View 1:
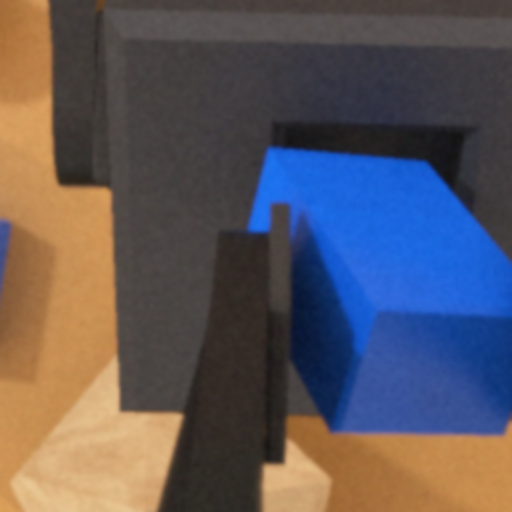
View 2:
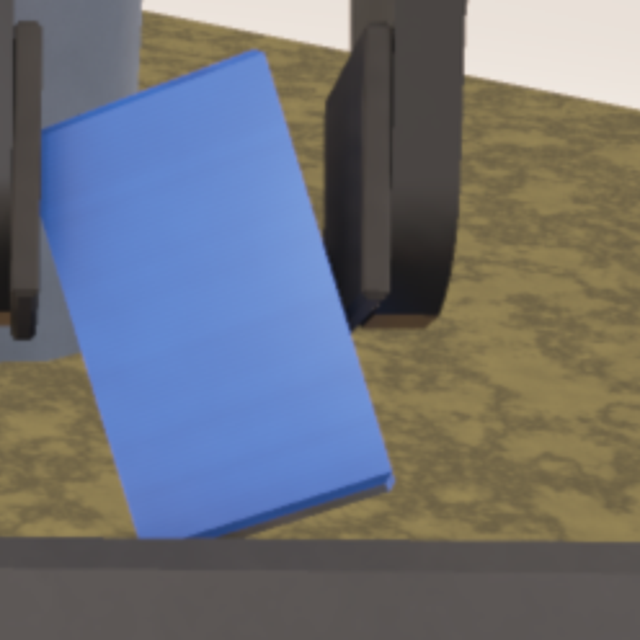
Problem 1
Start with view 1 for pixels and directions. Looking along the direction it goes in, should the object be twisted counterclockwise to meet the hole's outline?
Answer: Yes.
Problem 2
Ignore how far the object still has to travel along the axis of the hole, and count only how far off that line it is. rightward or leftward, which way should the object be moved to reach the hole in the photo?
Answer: rightward
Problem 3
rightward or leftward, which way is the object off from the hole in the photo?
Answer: leftward
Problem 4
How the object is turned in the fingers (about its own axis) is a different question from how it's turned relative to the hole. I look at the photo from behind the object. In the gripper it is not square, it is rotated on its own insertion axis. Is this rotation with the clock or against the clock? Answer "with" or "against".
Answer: with
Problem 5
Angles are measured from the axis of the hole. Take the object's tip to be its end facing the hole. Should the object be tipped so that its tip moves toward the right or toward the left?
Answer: Its tip should move toward the right.
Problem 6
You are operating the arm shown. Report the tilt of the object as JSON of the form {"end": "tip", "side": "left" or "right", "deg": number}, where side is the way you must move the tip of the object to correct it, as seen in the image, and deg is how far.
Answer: {"end": "tip", "side": "right", "deg": 17}
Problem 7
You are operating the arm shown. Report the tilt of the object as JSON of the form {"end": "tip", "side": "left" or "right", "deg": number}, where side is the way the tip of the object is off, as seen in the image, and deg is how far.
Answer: {"end": "tip", "side": "left", "deg": 17}
